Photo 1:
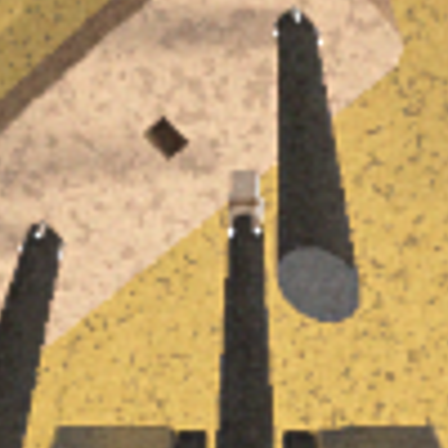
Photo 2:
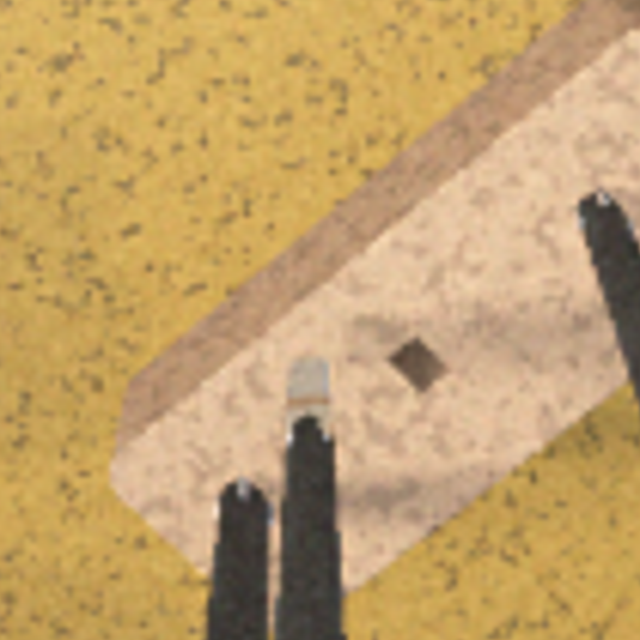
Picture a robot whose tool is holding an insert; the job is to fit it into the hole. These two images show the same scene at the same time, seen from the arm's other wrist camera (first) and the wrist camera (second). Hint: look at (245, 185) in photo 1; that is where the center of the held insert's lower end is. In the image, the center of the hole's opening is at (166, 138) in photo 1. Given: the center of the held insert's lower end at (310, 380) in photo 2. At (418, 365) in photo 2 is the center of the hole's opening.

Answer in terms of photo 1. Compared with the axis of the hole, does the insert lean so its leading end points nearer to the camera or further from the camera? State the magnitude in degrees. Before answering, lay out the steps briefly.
Leading end at (245, 185)
30 mm back along its center line: (245, 325)
If it were straight, that would be at (244, 326)
The difference has a component of 0.2 px nearer to the camera
At about 8.6 px/mm, that's 0.2 / 8.6 = 0.0 mm
Its back end leans asin(0.0 / 30) = 0° that way
Answer: 0°
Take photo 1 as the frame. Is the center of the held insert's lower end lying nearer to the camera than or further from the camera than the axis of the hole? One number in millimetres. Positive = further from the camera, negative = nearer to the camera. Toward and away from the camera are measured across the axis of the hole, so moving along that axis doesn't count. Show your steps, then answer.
Photo 1: leading end at (245, 185), hole at (166, 138)
Photo 2: leading end at (310, 380), hole at (418, 365)
Let g be the gap along the axis, d the offset away from photo 1's camera, and s the offset to the right in photo 1
s ≈ 9.9 mm
In photo 1 it looks 4.2 mm out along the axis: 0.43 g + 0.9 d - 0.06 s = 4.2
In photo 2 it looks 0.1 mm out along the axis: 0.43 g - 0.88 d - 0.2 s = 0.1
Solving: g = 8.0 mm, d = 1.5 mm
Answer: 1.5
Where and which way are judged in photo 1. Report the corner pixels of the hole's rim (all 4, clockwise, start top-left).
(141, 134), (163, 115), (190, 142), (168, 160)
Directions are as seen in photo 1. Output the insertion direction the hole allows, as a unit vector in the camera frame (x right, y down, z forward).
[-0.01, -0.39, 0.92]
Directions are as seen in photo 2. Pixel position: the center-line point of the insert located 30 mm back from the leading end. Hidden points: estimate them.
(309, 564)
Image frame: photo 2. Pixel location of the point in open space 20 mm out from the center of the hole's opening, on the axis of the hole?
(432, 471)
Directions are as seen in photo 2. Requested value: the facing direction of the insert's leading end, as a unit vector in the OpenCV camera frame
[-0.01, -0.39, 0.92]
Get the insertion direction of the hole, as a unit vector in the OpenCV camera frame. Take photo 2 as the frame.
[-0.02, -0.39, 0.92]
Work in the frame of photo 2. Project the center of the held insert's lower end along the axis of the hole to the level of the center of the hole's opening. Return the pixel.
(310, 341)
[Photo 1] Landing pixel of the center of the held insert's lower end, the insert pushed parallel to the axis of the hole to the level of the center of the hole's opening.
(246, 156)
